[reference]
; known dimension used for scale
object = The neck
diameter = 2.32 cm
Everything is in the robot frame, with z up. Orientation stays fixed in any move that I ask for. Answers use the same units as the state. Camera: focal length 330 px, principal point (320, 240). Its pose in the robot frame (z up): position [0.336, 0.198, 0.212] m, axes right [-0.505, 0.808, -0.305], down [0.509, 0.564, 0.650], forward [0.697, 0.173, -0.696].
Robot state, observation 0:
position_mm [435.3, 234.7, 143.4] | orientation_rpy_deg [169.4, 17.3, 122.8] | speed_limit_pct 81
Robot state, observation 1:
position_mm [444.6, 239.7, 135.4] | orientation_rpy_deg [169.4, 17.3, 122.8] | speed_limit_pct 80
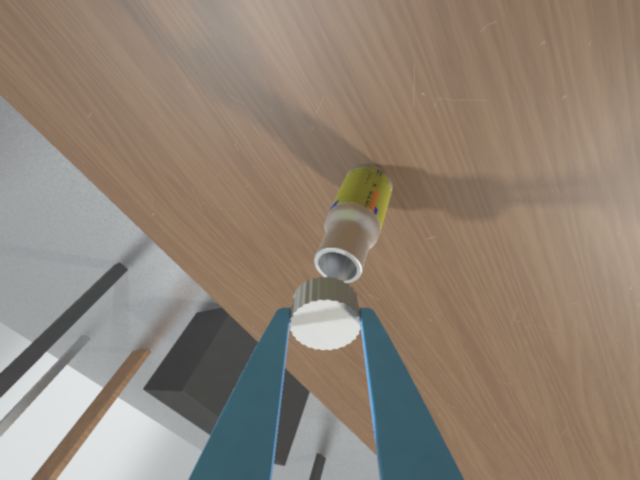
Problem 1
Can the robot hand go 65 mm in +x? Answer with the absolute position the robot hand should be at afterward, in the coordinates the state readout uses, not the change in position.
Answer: [509.6, 239.7, 135.4]
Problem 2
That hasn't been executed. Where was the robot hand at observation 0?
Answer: [435.3, 234.7, 143.4]
